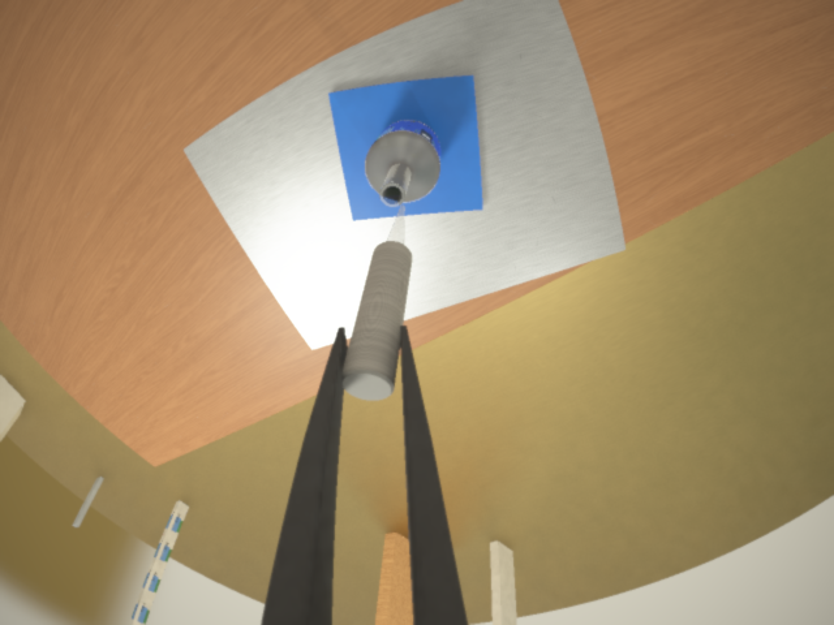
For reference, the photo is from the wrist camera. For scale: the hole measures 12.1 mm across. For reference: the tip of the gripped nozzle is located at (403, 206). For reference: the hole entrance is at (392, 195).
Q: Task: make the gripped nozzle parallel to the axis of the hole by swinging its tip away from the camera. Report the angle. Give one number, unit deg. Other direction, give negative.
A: 11
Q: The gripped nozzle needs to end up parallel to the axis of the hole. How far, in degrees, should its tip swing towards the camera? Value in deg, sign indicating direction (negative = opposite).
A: -11
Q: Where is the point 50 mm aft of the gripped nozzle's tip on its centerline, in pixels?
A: (391, 260)
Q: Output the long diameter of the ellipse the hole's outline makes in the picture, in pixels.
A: 20 px
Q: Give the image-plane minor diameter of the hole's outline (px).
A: 18 px
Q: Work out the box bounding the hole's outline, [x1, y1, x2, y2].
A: [382, 185, 402, 204]
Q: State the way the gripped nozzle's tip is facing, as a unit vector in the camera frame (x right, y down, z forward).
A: [0.08, -0.72, 0.69]
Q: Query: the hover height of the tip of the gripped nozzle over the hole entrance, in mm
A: 15 mm
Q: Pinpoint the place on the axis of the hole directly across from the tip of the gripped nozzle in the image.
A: (389, 203)
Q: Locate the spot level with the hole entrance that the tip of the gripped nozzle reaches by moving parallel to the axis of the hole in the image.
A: (405, 198)
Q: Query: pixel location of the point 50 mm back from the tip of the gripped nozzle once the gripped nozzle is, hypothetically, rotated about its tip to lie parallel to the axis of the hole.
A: (393, 243)
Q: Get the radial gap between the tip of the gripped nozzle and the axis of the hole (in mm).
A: 8 mm
